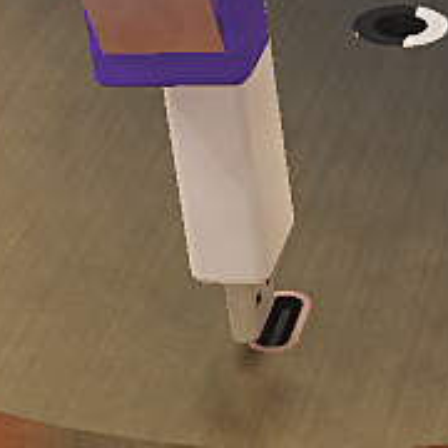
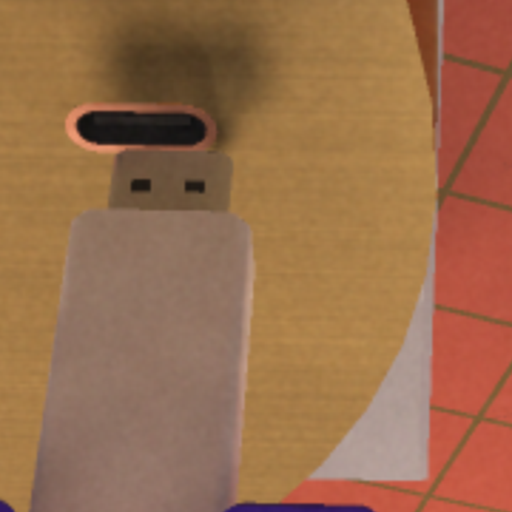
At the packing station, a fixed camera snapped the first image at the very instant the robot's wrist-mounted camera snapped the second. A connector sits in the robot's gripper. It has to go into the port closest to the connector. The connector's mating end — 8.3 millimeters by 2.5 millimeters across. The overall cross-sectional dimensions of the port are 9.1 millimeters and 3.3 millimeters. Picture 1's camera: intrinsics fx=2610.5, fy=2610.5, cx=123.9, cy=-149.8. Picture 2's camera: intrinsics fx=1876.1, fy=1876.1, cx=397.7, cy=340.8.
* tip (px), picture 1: (254, 320)
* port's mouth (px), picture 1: (278, 321)
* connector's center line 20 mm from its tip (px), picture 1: (225, 120)
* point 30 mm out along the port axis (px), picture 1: (269, 20)
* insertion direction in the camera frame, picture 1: [0.05, 0.93, 0.36]
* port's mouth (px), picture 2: (141, 128)
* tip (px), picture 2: (173, 159)
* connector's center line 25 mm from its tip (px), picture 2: (139, 473)
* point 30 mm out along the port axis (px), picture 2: (88, 485)
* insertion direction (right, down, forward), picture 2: [0.02, -0.77, 0.63]
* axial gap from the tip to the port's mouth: 1.2 mm
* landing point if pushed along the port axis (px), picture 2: (175, 146)
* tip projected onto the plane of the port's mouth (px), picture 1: (254, 332)
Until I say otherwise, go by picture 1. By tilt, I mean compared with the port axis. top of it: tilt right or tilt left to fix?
right
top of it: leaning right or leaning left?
left
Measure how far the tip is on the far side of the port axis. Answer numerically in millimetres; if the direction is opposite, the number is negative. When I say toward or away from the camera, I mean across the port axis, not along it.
-1.7
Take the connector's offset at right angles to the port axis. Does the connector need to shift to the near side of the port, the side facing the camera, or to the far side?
far
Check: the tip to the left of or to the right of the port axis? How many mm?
left, 2.2 mm
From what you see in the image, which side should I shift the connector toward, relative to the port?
The right
